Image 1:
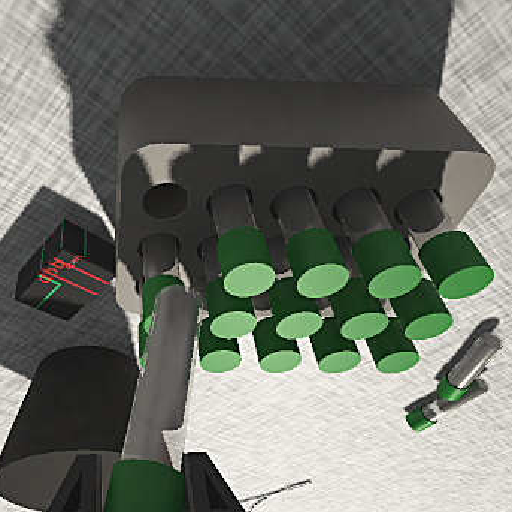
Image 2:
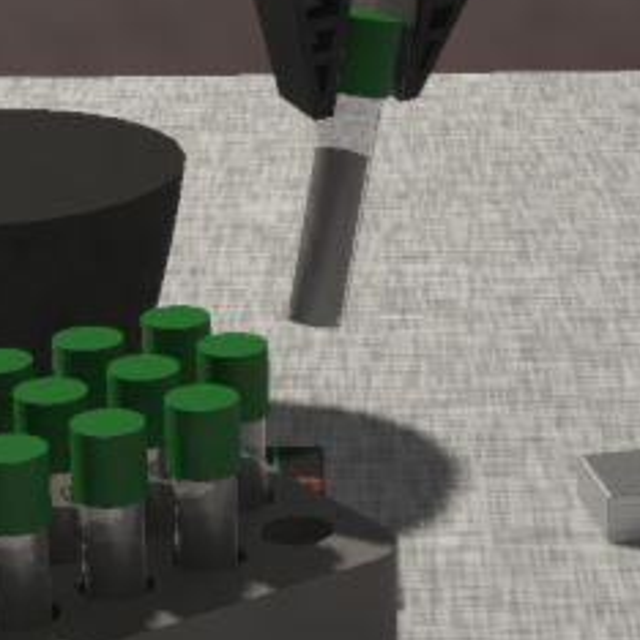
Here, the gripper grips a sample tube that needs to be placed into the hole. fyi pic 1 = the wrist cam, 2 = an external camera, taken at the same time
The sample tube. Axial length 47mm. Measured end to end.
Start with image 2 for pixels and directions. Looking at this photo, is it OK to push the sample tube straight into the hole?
Not yet. Tilt the sample tube's tail end 11° left and 7° toward the camera, pivoting on its tip. Shift the sample tube 3.5 mm left and 4.1 mm away from the camera. Then guide it straight in.
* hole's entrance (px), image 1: [165, 202]
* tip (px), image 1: [179, 299]
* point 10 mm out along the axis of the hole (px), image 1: [168, 228]
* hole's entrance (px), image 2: [296, 529]
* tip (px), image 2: [313, 321]
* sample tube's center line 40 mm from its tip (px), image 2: [357, 61]
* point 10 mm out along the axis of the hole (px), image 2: [294, 471]
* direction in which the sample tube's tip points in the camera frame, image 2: [-0.18, 0.95, 0.26]
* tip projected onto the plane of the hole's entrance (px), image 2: [318, 539]
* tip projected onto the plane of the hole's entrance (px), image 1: [165, 185]
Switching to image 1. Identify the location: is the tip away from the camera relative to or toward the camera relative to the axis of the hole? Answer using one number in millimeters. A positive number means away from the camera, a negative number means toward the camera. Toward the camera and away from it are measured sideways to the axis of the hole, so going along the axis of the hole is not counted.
-5.3
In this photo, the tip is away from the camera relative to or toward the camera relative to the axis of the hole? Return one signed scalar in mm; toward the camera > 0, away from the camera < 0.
5.3
